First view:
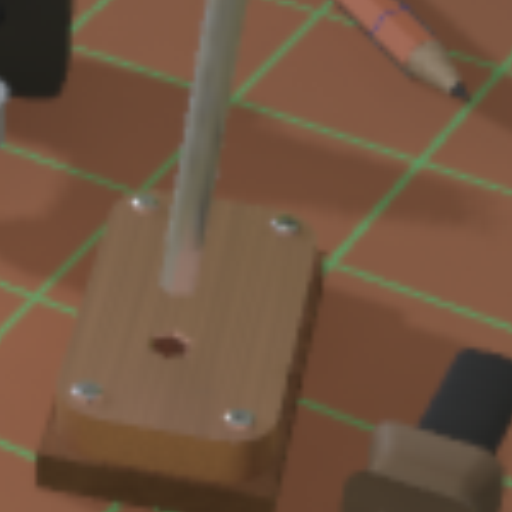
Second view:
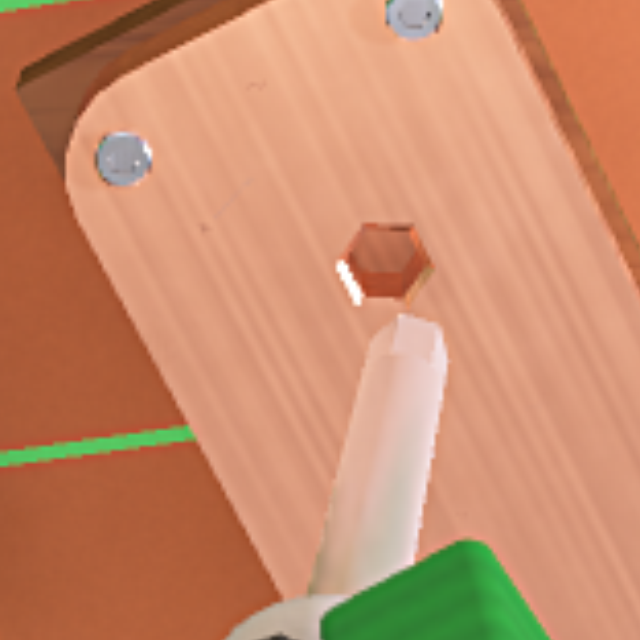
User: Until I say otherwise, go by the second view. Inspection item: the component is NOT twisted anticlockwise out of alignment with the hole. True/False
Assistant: True
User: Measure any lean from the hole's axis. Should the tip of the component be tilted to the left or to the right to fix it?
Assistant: The tip should be tilted to the left.
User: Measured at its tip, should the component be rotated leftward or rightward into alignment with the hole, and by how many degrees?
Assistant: Leftward, 5°
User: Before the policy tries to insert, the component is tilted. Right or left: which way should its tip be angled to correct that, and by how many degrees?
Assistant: Left, 5 degrees
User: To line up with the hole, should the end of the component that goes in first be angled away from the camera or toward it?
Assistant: toward
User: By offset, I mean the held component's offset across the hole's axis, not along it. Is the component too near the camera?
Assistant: No
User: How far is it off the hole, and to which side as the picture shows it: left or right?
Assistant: 1.3 mm to the right
